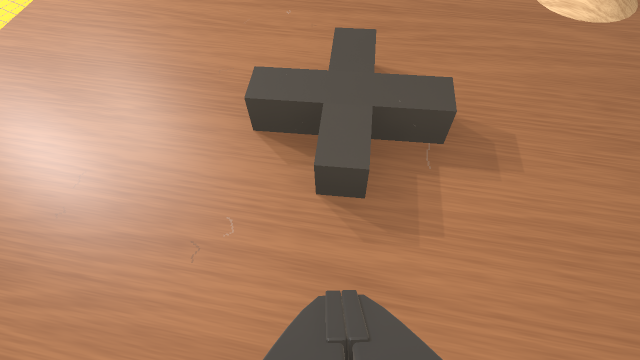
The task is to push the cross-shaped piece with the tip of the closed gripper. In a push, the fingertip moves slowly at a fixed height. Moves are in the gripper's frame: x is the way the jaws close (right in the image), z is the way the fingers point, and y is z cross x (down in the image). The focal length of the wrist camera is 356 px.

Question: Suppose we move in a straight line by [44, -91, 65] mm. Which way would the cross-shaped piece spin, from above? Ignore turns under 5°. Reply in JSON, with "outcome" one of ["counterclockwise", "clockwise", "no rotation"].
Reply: {"outcome": "counterclockwise"}

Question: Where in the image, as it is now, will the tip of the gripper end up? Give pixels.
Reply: [413, 87]

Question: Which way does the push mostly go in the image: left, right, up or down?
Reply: up

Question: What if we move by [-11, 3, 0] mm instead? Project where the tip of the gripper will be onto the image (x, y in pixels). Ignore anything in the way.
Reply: [310, 317]

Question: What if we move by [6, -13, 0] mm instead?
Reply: [358, 270]
